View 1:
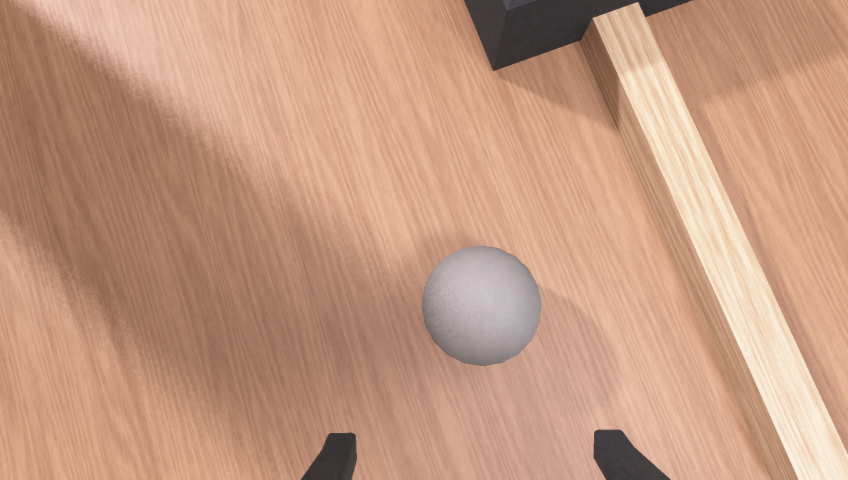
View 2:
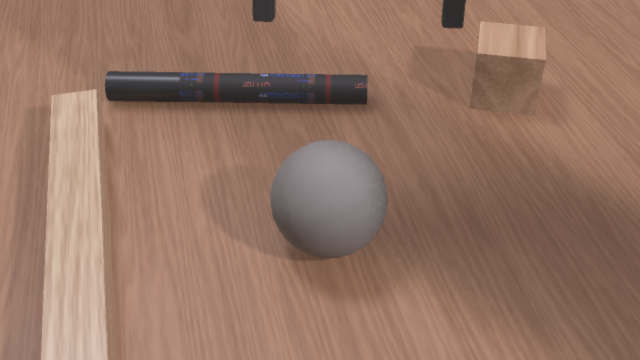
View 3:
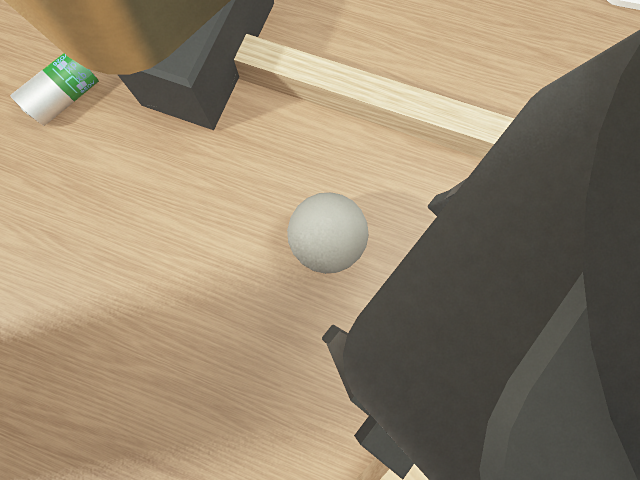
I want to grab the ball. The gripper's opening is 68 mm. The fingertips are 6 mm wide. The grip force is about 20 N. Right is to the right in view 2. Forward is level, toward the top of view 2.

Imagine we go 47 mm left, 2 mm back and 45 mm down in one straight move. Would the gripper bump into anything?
No
